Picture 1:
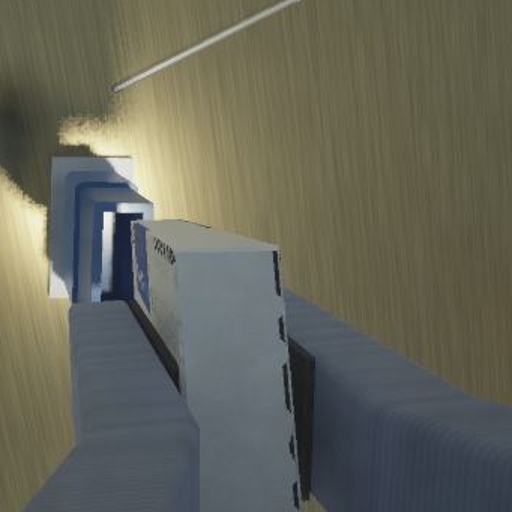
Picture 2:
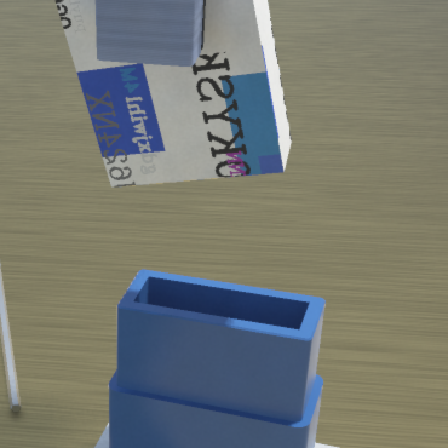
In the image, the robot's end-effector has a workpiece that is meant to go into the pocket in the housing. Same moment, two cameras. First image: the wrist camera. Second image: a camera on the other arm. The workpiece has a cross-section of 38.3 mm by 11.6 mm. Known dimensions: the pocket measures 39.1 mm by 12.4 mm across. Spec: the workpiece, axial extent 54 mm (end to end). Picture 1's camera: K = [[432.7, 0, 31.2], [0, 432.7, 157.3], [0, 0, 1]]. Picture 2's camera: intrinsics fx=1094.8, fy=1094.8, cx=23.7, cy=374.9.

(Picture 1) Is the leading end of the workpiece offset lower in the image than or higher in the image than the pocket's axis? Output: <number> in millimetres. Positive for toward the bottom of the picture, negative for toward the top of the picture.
-6.6
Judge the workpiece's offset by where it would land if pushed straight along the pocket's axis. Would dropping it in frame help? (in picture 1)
Yes
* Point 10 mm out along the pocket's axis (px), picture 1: (130, 287)
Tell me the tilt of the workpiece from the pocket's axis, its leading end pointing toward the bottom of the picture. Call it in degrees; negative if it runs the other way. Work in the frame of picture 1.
12
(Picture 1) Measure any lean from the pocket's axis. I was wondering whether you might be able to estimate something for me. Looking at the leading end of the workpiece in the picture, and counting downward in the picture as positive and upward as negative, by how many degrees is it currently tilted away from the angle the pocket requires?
+12°
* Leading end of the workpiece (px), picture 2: (200, 166)
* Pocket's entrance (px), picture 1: (121, 273)
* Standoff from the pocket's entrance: 33.7 mm
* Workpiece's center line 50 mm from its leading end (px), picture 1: (227, 406)
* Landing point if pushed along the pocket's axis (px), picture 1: (122, 253)
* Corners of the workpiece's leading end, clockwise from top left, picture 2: (125, 160), (289, 143), (282, 172), (114, 187)
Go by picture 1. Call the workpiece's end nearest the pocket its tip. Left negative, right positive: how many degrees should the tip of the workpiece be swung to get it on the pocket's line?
-11°
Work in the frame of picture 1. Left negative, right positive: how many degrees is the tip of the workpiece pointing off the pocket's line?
11°
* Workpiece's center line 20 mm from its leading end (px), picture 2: (181, 85)
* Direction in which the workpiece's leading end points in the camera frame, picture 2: [0.30, 0.72, 0.63]
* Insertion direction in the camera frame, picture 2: [0.05, 0.82, 0.58]
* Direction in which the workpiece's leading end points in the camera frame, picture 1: [0.13, 0.08, 0.99]
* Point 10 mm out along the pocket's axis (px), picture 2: (223, 264)
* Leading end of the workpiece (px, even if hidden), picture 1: (160, 302)
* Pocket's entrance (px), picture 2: (220, 302)
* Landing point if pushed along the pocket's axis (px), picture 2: (193, 297)
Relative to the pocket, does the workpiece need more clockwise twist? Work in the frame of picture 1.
Yes.
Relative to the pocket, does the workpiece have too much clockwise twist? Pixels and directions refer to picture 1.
No.
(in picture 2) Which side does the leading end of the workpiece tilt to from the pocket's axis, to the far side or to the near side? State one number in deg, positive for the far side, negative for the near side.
8
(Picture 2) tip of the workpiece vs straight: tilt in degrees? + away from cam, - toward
+8°
